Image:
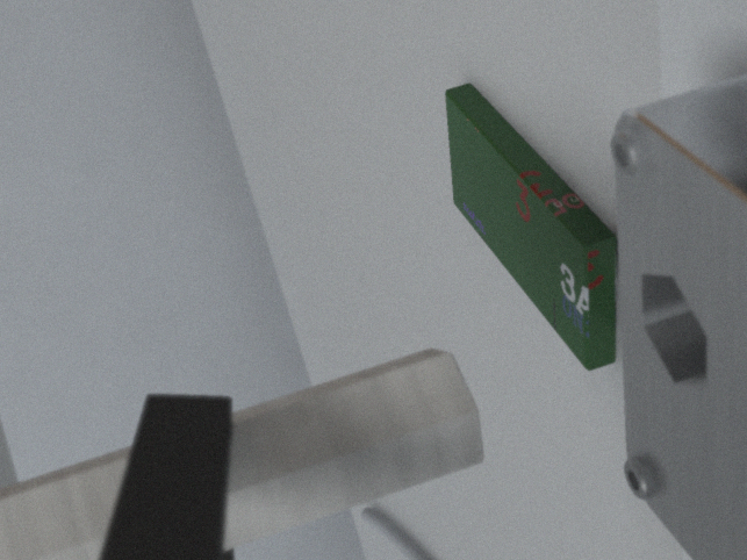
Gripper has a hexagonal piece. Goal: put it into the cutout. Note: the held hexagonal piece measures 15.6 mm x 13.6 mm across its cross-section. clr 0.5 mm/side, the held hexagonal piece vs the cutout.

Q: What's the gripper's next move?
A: It's lined up and straight, so slide it straight in.
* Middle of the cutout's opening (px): (673, 331)
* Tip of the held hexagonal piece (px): (459, 402)
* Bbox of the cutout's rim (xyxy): [641, 274, 706, 390]
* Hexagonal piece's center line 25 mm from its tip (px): (265, 467)
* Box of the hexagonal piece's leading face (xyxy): [436, 350, 483, 456]
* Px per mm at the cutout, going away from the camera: 3.4
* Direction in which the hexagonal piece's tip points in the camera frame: [0.95, -0.28, 0.16]
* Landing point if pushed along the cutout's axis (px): (673, 330)
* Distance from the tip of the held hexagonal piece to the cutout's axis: 0.1 mm
